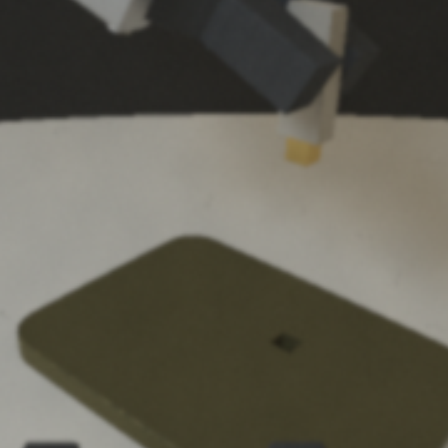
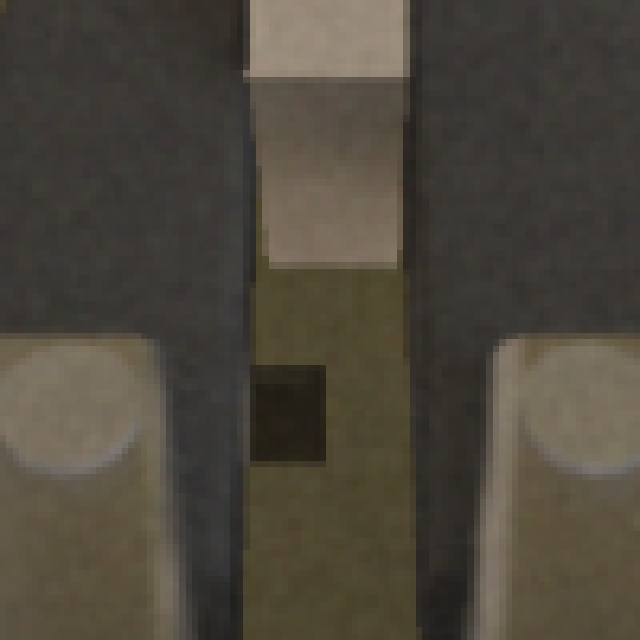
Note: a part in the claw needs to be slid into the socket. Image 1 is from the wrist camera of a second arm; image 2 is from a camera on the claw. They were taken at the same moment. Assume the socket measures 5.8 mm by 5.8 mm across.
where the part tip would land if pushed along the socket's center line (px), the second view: x=334, y=415

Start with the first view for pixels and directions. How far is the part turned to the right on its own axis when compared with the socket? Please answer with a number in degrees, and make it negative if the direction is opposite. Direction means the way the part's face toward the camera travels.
0
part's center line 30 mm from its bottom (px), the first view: x=317, y=10

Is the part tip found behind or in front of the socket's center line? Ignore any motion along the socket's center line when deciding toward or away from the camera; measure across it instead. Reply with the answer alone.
in front

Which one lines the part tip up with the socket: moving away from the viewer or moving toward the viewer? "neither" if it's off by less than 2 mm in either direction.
away
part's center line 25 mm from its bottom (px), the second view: x=328, y=16
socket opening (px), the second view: x=280, y=414
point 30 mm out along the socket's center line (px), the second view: x=269, y=289
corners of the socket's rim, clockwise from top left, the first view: x=269, y=342, x=283, y=332, x=303, y=342, x=289, y=353
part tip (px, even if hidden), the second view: x=333, y=197
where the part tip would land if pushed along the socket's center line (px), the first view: x=278, y=349

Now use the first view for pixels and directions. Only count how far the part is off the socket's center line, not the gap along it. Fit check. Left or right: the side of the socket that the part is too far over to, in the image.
Left

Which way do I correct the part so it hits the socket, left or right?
right
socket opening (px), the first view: x=286, y=342
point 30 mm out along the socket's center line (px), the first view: x=302, y=230
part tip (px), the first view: x=302, y=160
